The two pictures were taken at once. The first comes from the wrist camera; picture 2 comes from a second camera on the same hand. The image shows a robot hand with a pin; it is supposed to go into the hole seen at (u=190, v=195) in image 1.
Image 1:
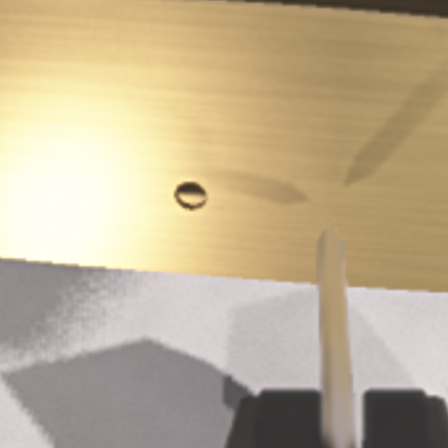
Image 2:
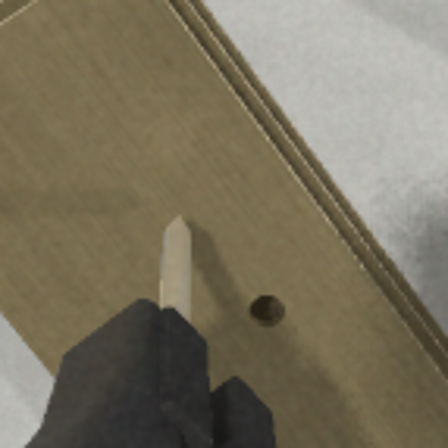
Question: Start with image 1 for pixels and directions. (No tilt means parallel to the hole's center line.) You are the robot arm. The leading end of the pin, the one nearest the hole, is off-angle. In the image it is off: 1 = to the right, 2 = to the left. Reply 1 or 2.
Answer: 2
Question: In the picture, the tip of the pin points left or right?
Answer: left
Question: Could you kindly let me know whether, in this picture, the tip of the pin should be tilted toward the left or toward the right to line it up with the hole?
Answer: The tip should be tilted toward the right.
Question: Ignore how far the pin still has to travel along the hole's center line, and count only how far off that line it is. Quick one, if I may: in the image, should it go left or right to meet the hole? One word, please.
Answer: left
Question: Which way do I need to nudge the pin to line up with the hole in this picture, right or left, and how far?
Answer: Left, 22.8 mm
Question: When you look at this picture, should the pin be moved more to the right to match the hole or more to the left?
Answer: left
